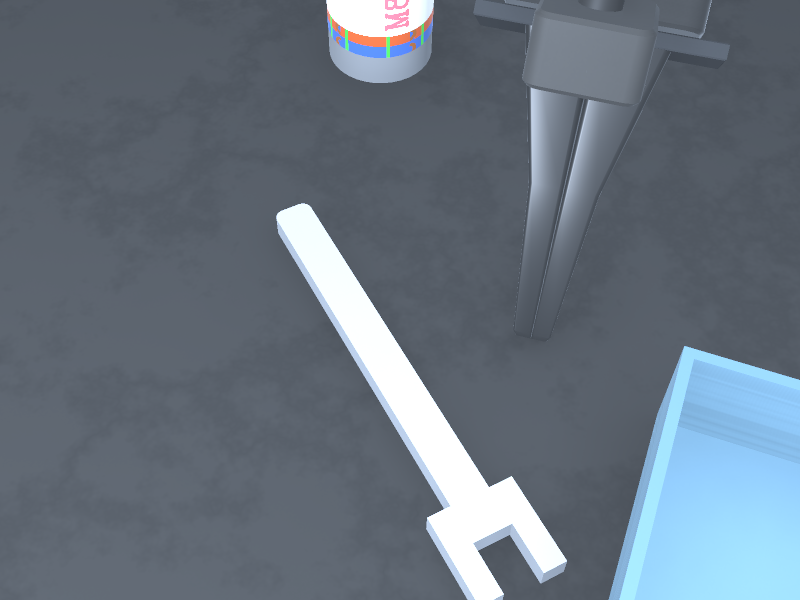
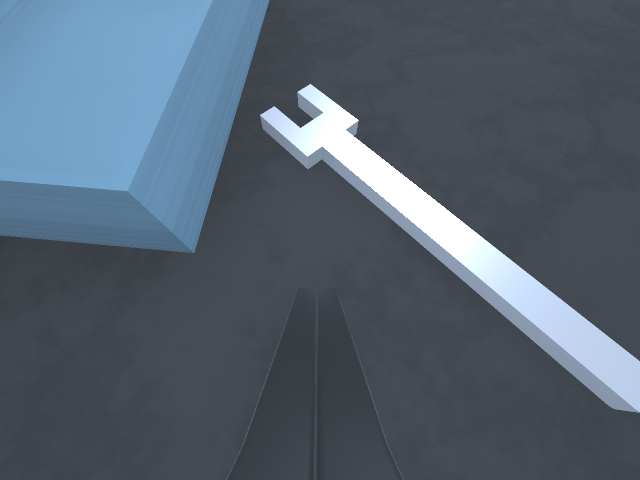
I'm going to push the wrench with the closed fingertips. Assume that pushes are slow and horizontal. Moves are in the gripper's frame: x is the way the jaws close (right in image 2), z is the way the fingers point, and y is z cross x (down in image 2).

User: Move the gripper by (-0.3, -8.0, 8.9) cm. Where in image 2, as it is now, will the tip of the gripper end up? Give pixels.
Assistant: (313, 77)

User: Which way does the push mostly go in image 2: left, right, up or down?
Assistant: up

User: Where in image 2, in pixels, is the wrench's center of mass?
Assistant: (409, 207)

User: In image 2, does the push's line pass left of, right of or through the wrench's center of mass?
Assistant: Left of it

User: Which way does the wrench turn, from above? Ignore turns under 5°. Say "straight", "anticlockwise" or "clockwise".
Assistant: clockwise

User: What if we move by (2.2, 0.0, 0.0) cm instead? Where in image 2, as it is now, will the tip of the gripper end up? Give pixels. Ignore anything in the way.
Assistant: (375, 295)
